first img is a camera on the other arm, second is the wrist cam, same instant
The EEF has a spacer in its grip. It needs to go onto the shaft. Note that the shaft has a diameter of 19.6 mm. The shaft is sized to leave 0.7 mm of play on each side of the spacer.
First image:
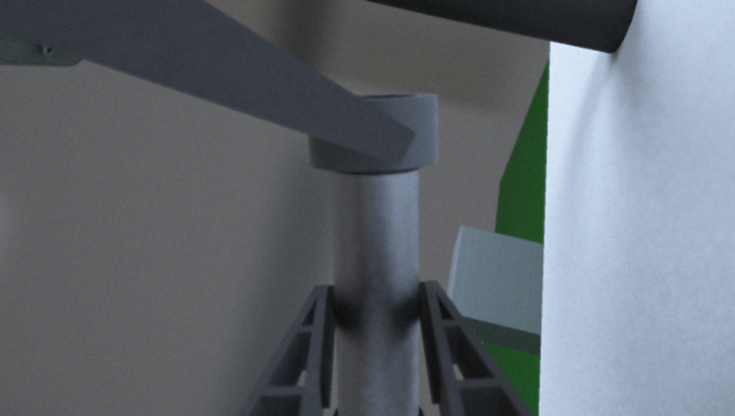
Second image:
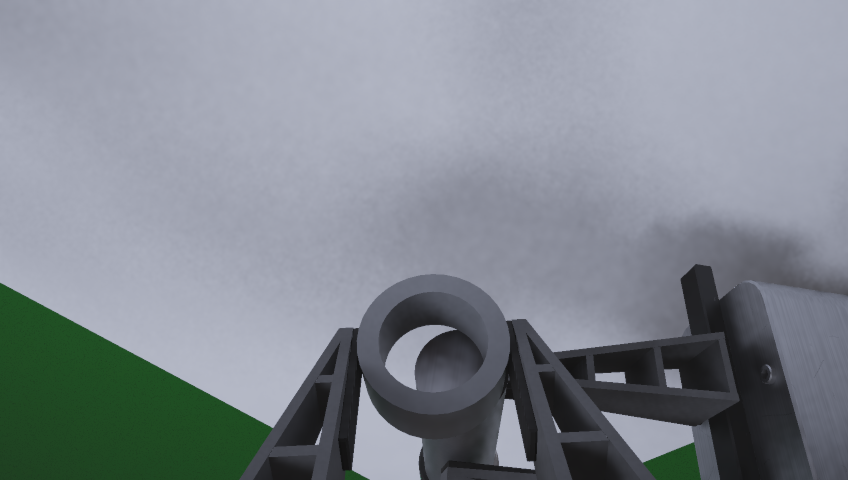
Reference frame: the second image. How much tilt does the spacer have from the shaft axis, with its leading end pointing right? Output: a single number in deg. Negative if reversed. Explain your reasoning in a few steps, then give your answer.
Leading end at (434, 369)
10 mm back along its center line: (433, 349)
If it were straight, that would be at (433, 348)
The difference has a component of 0.1 px right
At about 5.1 px/mm, that's 0.1 / 5.1 = 0.0 mm
Its tail end leans asin(0.0 / 10) = 0° that way
=> 0
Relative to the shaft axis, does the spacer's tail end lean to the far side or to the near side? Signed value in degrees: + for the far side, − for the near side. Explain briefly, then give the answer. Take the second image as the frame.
If it were straight, the spacer would be seen about 24° from end-on
It's seen about 23° from end-on
Its tail end leans 24 - 23 = 1° to the near side, so its leading end points to the far side
=> -1
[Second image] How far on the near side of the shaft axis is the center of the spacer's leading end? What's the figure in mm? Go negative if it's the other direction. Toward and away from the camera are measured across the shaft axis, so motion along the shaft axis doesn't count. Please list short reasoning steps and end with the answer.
The second image: leading end at (434, 369), shaft at (461, 371)
The first image: leading end at (373, 161), shaft at (374, 167)
Let g be the gap along the axis, d the offset away from the second image's camera, and s the offset to the right in the second image
s ≈ -5.6 mm
In the second image it looks 0.1 mm out along the axis: 0.41 g + 0.91 d + 0.04 s = 0.1
In the first image it looks 1.4 mm out along the axis: 0.99 g + 0.01 d - 0.16 s = 1.4
Solving: g = 0.5 mm, d = 0.1 mm
=> -0.1
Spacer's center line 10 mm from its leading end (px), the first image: (372, 117)
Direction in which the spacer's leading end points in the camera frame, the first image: [0.04, 0.97, 0.23]
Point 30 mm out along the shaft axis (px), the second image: (463, 297)
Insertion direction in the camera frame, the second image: [0.03, 0.59, 0.81]
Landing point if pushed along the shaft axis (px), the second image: (434, 370)
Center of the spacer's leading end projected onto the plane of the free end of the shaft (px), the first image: (373, 163)
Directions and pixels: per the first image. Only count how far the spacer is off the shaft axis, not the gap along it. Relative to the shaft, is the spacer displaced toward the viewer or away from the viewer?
Away from the viewer
